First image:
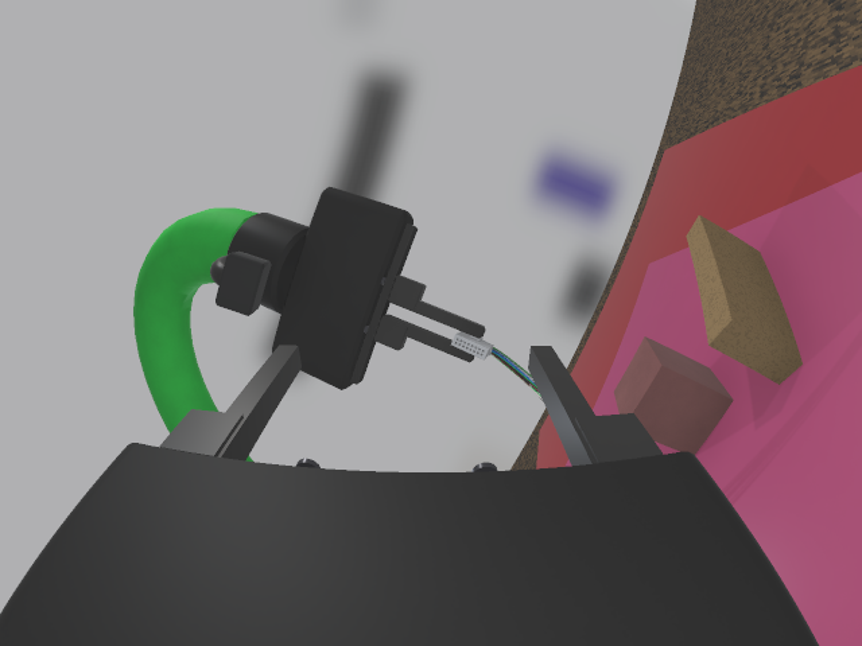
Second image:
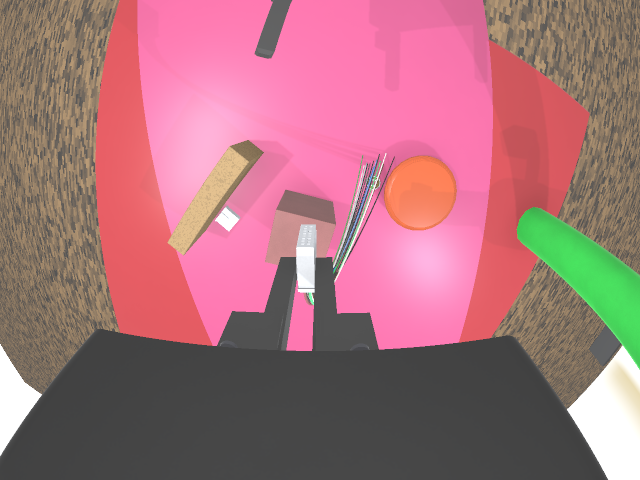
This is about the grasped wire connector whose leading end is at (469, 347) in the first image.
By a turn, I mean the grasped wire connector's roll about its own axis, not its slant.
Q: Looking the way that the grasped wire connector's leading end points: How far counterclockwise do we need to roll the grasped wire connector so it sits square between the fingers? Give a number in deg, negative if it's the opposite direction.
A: -1

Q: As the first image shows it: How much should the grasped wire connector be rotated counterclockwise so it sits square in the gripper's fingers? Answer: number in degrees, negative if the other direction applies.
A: 1
